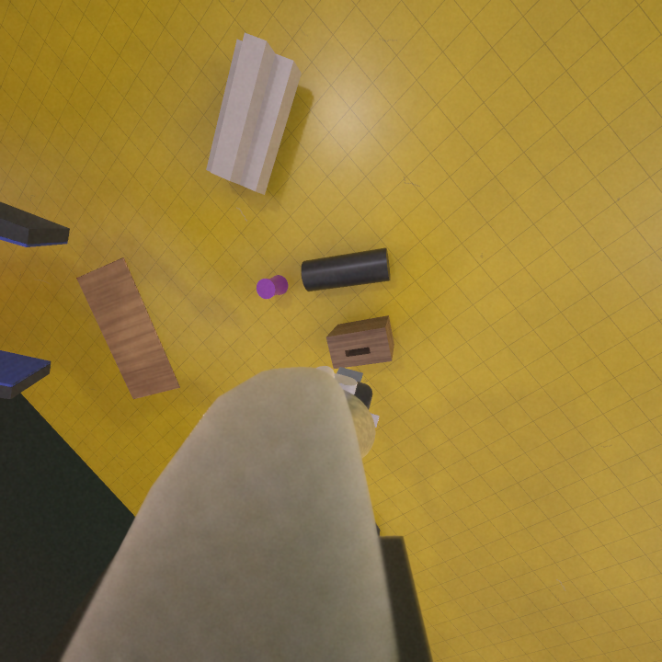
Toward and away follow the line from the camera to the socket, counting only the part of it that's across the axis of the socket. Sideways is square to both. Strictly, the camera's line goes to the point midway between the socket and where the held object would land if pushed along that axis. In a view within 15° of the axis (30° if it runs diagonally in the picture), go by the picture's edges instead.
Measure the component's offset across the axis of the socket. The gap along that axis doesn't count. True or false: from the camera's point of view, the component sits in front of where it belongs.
False
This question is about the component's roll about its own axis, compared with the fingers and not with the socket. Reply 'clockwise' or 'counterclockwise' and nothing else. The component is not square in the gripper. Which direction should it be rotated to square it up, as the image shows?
counterclockwise
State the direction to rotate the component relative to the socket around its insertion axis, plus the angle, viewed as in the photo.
counterclockwise, 24°
